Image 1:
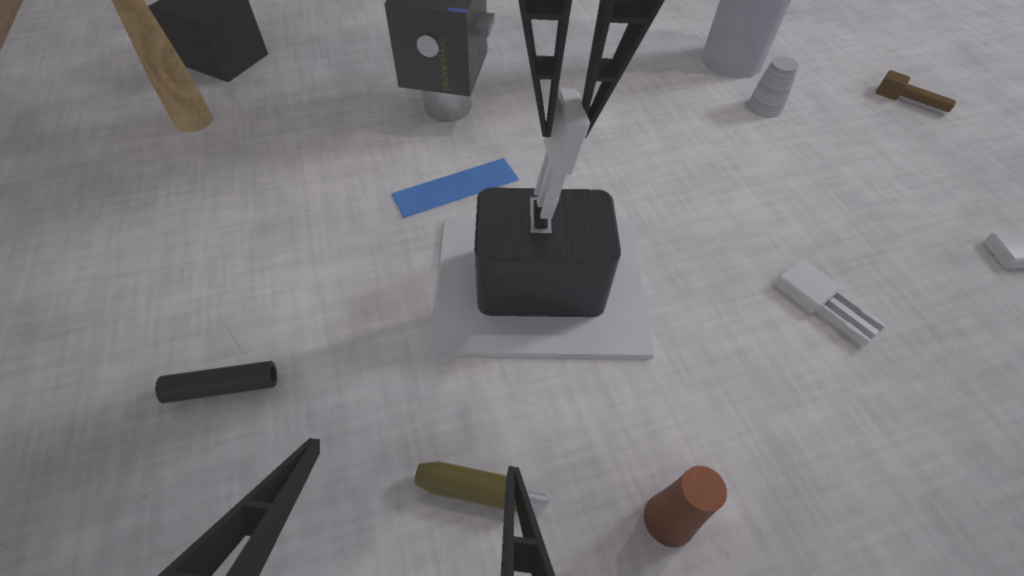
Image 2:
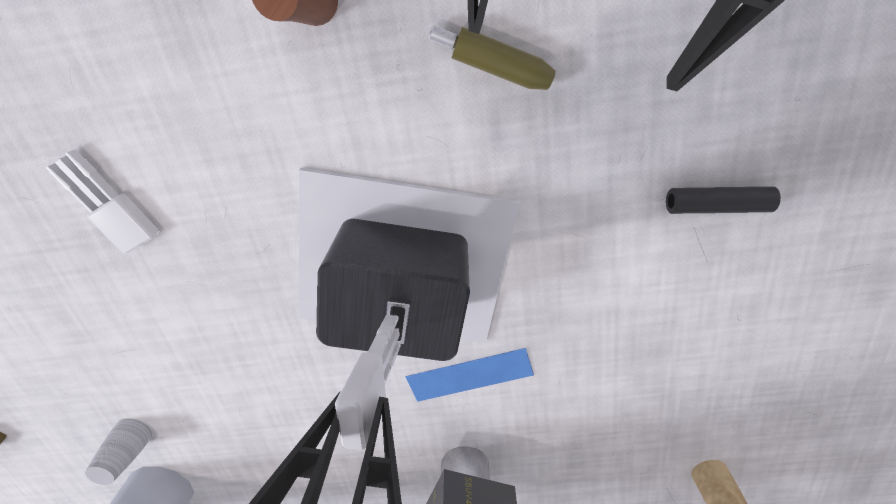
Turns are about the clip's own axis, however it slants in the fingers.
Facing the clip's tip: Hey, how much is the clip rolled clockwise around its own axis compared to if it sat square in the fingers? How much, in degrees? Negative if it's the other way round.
10
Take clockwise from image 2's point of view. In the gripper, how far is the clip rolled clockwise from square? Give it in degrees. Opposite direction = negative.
-10
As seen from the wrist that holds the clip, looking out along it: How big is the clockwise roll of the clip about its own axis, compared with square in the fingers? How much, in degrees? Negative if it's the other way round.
-10
